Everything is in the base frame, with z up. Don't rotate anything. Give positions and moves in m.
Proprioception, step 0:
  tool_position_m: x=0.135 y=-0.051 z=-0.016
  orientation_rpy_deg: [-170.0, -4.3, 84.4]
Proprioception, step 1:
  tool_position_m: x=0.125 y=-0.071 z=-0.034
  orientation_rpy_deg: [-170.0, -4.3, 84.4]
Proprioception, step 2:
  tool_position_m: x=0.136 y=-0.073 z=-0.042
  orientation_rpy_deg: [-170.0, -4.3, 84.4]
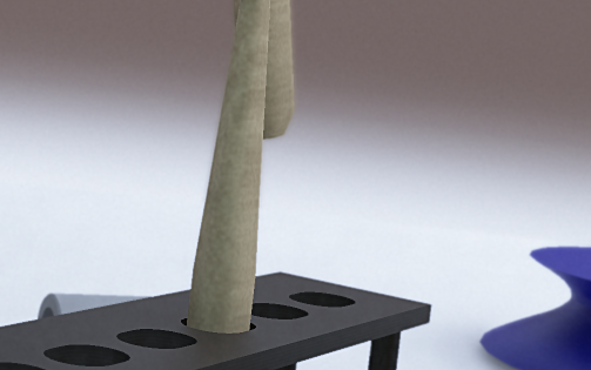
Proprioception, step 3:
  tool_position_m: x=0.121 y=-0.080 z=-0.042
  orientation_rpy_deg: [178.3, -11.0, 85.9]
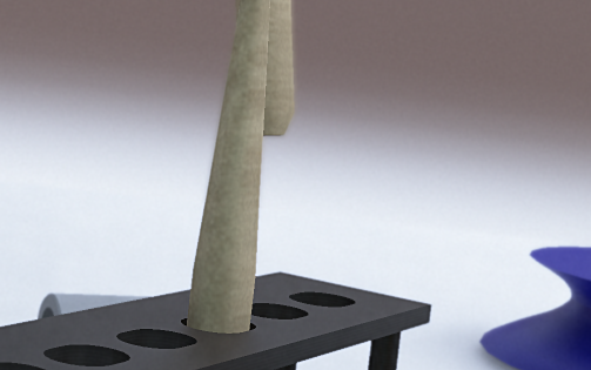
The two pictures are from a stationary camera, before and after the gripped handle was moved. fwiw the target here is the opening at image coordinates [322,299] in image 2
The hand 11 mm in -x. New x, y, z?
x=0.110 y=-0.080 z=-0.042
